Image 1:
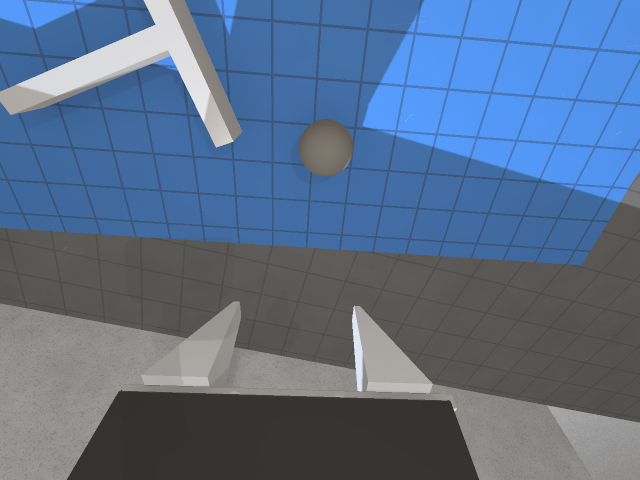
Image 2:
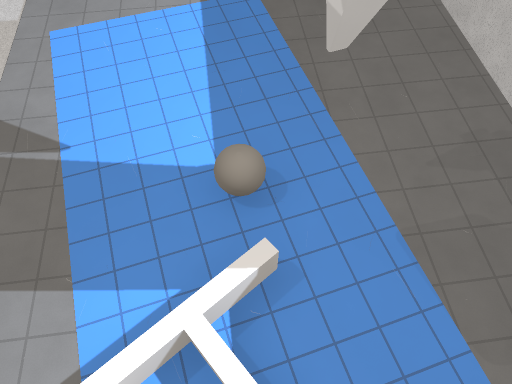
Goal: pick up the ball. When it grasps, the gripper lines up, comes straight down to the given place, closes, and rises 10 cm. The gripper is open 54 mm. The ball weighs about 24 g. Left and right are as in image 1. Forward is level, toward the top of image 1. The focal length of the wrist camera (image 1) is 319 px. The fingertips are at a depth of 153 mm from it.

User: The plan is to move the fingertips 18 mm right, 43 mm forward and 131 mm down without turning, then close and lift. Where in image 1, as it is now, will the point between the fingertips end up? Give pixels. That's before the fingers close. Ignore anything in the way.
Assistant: (329, 147)

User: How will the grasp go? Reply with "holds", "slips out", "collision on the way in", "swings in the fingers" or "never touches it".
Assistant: holds
